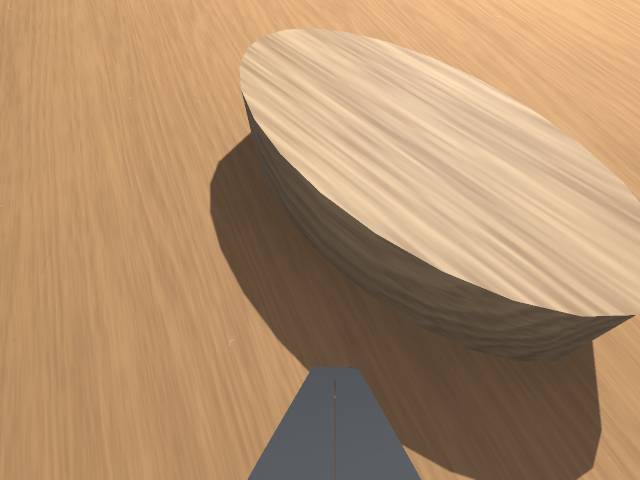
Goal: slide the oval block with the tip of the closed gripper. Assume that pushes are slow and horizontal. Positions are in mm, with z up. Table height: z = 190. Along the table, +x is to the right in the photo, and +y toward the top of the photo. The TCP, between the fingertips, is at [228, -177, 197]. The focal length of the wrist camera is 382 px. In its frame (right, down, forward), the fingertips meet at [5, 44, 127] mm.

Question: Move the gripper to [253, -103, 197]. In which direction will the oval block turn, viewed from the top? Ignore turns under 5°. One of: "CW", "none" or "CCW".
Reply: none

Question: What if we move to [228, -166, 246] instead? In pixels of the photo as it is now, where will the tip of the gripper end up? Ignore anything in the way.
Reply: [334, 275]

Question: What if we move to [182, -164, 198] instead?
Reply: [204, 336]

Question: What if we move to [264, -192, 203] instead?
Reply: [458, 418]
